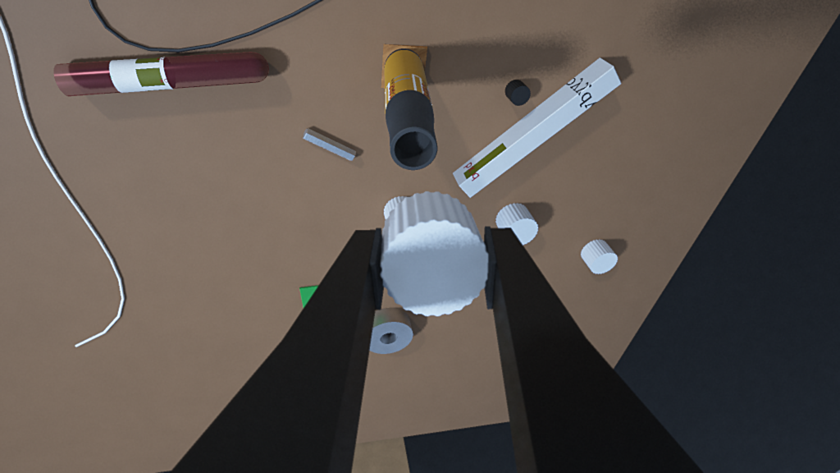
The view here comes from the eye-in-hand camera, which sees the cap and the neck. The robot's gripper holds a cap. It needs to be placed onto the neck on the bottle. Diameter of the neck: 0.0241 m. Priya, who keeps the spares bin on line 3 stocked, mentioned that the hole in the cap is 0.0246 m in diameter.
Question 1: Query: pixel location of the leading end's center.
(429, 235)
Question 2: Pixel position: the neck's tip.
(413, 149)
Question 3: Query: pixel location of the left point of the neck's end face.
(391, 152)
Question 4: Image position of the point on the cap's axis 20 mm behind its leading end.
(434, 266)
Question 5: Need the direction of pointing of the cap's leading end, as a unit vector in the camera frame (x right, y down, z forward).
[-0.06, -0.43, 0.90]
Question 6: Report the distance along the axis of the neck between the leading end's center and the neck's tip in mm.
90.4 mm
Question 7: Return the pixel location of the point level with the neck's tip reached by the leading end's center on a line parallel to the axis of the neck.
(413, 118)
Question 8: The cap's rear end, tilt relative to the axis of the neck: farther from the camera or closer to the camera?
closer
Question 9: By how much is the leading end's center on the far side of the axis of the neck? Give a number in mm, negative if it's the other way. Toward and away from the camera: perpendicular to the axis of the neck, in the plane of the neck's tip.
-16.4
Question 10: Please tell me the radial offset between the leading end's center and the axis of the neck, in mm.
16.5 mm
